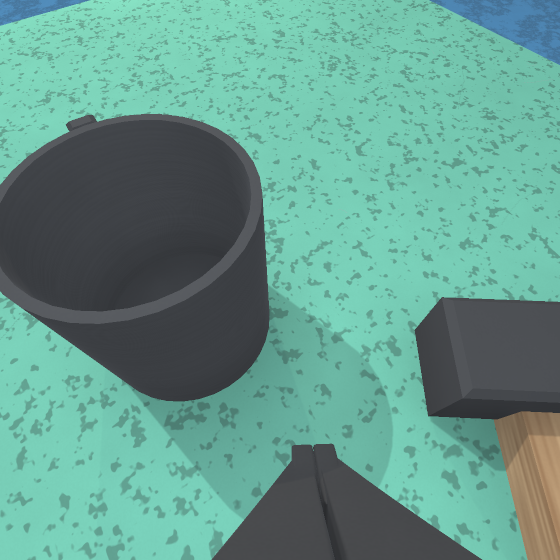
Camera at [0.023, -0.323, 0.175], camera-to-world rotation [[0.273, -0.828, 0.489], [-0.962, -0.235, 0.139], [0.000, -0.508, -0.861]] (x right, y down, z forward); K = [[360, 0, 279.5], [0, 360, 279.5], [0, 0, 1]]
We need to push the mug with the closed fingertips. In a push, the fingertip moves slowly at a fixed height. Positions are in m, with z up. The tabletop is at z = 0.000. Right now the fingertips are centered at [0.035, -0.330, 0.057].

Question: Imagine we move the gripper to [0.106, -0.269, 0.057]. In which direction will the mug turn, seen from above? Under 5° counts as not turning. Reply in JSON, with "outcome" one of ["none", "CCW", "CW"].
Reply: {"outcome": "CCW"}

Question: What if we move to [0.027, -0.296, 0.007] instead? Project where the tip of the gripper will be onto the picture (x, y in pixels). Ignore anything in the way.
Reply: [220, 461]
